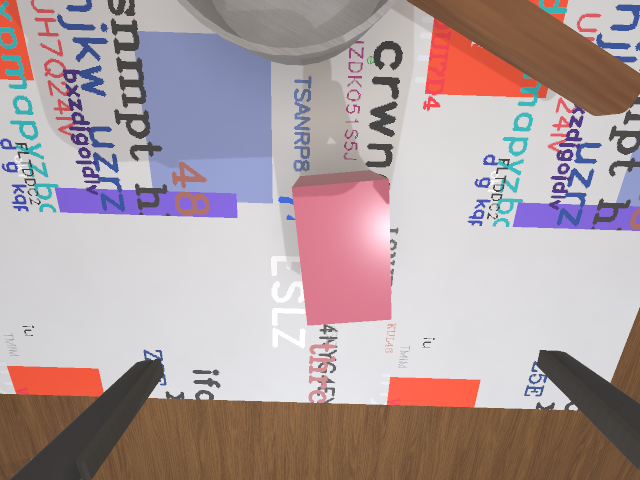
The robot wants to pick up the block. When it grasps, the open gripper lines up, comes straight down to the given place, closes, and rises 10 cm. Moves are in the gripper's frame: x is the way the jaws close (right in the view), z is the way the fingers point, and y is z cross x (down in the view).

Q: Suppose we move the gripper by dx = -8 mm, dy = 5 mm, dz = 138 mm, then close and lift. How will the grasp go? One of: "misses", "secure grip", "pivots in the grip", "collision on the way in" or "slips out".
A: secure grip
